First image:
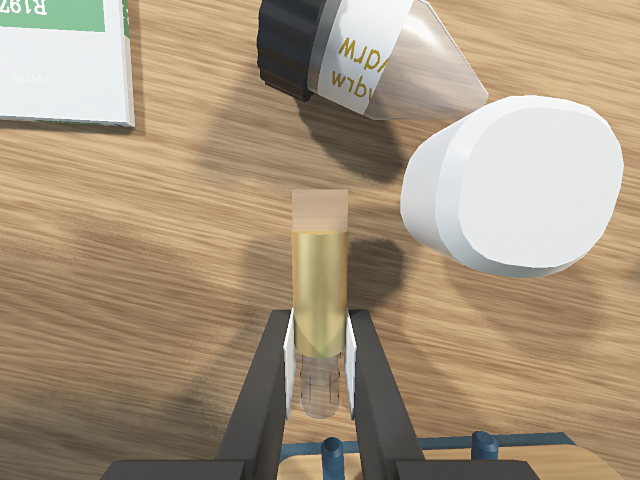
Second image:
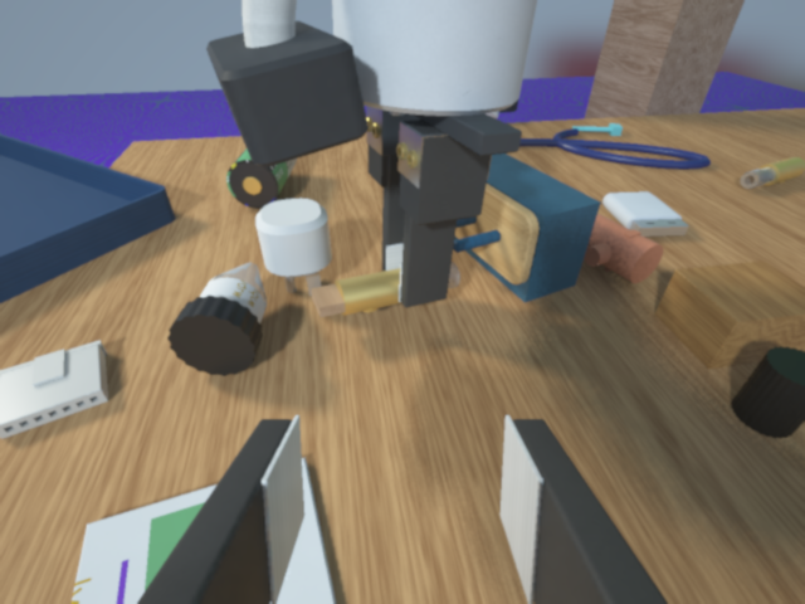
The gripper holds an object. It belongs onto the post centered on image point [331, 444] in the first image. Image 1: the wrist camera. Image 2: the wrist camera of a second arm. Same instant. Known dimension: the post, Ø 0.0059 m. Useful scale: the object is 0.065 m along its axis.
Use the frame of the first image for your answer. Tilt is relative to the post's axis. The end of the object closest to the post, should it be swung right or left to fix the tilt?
It should be swung right.
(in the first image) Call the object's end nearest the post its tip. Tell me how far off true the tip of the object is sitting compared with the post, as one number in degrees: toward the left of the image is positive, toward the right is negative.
3.1°
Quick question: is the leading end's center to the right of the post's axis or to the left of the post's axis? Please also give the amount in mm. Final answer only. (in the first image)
2.7 mm left
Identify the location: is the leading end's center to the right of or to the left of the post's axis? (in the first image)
Left
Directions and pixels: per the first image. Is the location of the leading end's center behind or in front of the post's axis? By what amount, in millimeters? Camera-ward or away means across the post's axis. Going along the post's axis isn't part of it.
12.9 mm behind
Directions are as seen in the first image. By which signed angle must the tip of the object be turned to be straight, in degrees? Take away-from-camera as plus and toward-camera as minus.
-2.8°
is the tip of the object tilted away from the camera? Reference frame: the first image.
yes
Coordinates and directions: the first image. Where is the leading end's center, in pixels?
x=319, y=402
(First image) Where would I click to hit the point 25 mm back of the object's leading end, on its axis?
x=319, y=330
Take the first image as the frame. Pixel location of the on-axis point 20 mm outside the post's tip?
x=328, y=375
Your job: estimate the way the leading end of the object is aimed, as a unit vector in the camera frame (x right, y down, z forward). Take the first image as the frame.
[0.00, 0.98, 0.21]
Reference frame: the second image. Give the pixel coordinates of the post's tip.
x=454, y=247
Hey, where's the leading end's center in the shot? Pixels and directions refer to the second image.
x=454, y=274
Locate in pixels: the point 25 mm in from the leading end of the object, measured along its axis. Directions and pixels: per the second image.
x=404, y=284
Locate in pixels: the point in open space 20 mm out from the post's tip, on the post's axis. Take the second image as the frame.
x=415, y=257
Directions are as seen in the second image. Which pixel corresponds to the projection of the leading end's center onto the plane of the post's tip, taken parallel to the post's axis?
x=456, y=273
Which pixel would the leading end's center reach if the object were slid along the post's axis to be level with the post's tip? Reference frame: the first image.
x=320, y=405
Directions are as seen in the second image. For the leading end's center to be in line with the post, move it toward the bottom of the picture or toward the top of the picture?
Up
